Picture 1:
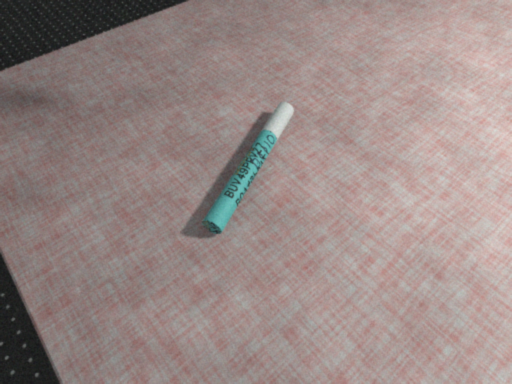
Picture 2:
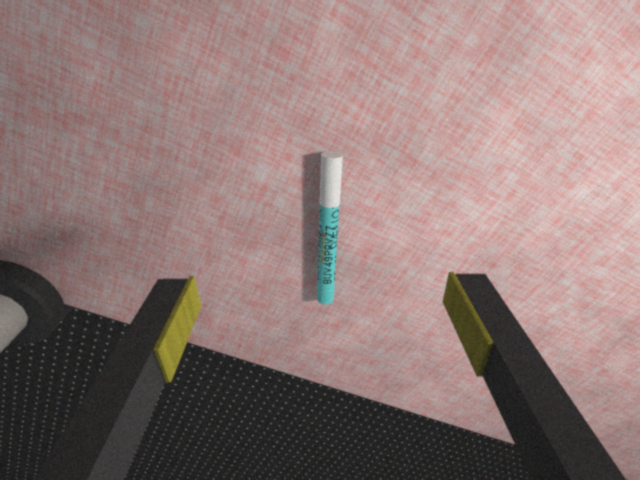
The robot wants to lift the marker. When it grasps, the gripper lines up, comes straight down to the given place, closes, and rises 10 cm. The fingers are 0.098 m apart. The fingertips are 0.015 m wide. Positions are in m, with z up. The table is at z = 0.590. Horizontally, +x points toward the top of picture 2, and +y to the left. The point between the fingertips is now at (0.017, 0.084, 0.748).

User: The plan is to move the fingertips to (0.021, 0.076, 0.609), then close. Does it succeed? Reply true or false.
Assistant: false

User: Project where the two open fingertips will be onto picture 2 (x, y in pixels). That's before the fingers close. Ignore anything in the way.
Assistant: (261, 163) and (396, 161)

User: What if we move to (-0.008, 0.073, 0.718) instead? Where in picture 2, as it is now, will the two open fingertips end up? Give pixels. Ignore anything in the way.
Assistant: (244, 292) and (438, 288)

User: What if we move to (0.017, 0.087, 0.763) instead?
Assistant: (175, 317) and (447, 313)
